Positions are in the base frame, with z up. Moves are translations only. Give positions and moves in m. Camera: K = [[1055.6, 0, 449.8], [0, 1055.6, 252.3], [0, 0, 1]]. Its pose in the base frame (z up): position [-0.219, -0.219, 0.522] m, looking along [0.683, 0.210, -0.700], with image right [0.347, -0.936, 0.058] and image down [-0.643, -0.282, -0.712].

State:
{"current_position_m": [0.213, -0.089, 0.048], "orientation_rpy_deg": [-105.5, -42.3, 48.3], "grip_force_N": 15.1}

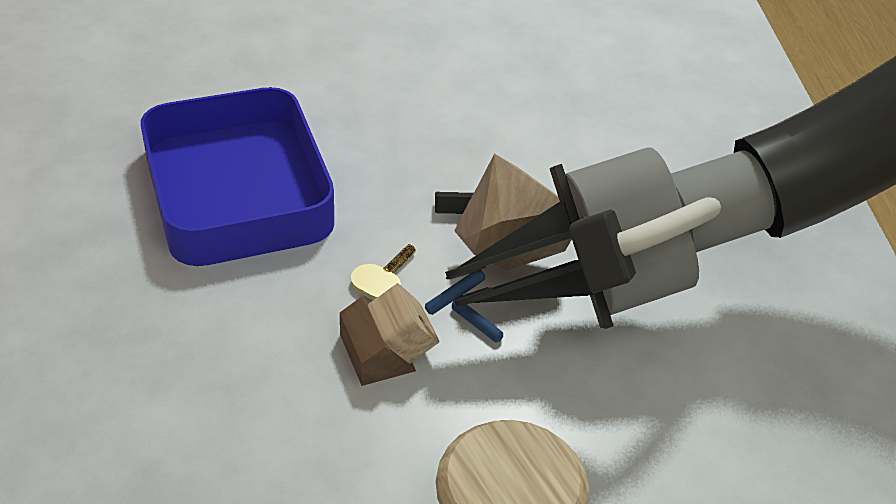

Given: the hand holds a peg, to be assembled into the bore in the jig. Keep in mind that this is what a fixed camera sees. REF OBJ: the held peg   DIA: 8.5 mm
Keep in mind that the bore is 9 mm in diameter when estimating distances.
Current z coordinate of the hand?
0.048
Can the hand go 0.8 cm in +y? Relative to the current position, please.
[0.000, 0.008, 0.000]
